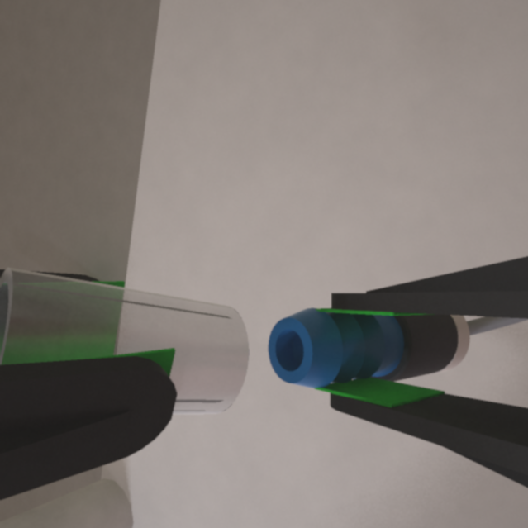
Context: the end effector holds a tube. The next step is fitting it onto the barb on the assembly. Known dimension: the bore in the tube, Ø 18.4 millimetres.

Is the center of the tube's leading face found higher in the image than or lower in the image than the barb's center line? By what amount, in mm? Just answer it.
0.2 mm lower
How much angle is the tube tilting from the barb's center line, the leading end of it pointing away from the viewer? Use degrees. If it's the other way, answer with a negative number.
-1
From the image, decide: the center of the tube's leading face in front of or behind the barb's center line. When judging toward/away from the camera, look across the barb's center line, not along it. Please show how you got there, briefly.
Leading end at (218, 358), barb at (289, 350)
Gap along the axis ≈ 10.8 mm
Pushed straight on, it lands at (258, 354)
Its miss has a component of 31.3 px away from the viewer
Scale that way ≈ 2.9 px/mm
Offset = 31.3 / 2.9 = 10.8 mm
Final answer: behind
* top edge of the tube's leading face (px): (221, 306)
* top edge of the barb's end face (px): (285, 317)
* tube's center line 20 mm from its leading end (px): (125, 350)
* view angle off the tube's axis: 58°
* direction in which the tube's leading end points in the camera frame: [0.75, 0.17, 0.65]
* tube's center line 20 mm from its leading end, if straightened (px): (125, 368)
